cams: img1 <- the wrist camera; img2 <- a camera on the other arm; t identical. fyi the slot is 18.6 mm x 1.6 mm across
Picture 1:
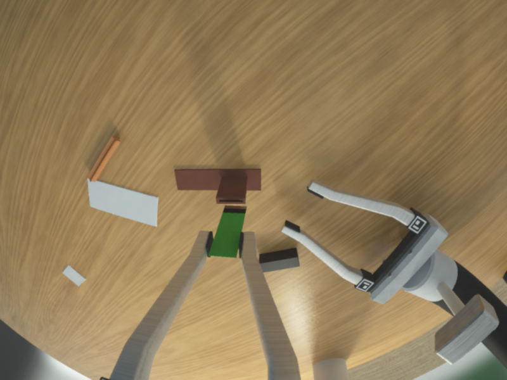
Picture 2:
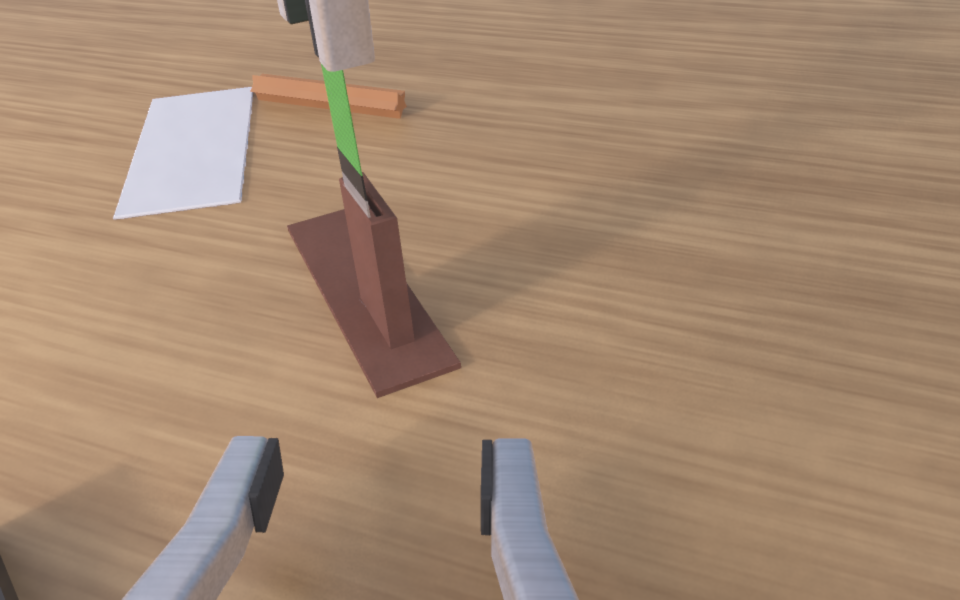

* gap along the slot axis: 2.0 mm
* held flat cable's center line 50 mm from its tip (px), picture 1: (224, 249)
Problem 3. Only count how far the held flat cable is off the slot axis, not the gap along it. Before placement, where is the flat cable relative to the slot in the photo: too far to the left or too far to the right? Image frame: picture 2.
It's too far to the left.
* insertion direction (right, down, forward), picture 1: [0.03, -0.50, 0.87]
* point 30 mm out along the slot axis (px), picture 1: (226, 224)
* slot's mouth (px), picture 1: (230, 200)
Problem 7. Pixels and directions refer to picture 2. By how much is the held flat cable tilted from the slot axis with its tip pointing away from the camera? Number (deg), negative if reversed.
-3.7
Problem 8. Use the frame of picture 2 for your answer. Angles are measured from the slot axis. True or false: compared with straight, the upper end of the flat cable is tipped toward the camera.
False
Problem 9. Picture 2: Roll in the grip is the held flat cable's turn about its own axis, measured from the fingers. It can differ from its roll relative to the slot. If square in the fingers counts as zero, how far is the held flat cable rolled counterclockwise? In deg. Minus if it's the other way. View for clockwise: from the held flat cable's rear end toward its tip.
0.0
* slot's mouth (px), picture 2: (366, 196)
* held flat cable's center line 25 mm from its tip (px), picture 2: (336, 94)
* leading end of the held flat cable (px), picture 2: (357, 201)
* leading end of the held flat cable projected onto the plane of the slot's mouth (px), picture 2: (358, 208)
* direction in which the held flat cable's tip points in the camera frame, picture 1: [0.09, -0.49, 0.86]
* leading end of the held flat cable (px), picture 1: (235, 206)
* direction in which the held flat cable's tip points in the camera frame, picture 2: [0.09, 0.82, 0.56]
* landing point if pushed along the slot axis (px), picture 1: (236, 204)
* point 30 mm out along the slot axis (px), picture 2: (346, 72)
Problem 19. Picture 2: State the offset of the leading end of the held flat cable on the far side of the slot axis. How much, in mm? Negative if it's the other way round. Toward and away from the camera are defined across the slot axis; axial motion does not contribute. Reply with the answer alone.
-5.0
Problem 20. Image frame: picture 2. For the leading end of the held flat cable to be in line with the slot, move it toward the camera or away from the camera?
away
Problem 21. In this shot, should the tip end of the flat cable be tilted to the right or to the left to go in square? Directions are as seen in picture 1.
It should be tilted to the left.
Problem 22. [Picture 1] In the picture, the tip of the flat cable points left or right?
right
